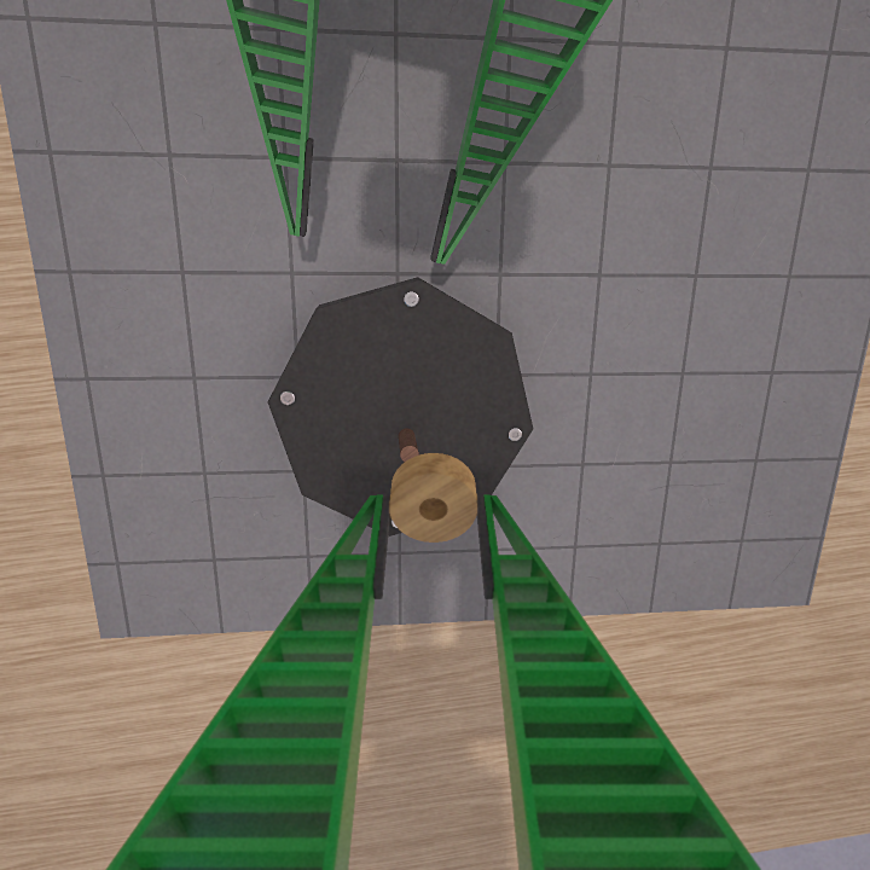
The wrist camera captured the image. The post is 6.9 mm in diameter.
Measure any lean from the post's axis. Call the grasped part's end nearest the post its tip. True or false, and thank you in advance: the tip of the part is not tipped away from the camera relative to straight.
True

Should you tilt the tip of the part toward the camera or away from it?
away

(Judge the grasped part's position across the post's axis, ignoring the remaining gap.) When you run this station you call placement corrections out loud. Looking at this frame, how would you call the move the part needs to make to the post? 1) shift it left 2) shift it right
1

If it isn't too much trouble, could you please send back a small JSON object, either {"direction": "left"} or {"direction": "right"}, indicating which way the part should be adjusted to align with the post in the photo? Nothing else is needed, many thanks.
{"direction": "left"}

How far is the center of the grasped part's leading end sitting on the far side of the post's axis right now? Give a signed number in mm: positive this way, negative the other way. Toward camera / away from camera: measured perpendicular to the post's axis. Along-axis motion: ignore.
-11.8

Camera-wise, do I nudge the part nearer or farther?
farther

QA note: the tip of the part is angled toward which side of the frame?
Right

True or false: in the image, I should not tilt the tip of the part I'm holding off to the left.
False
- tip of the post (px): (409, 454)
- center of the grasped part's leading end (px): (433, 487)
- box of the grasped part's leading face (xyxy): [391, 452, 475, 519]
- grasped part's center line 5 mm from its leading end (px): (433, 498)
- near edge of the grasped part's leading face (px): (425, 453)
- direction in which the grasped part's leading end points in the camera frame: [0.00, -0.53, 0.85]
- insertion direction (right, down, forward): [-0.09, -0.30, 0.95]
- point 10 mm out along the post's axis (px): (411, 463)
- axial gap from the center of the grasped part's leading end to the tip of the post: 62.8 mm
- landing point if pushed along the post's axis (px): (417, 422)
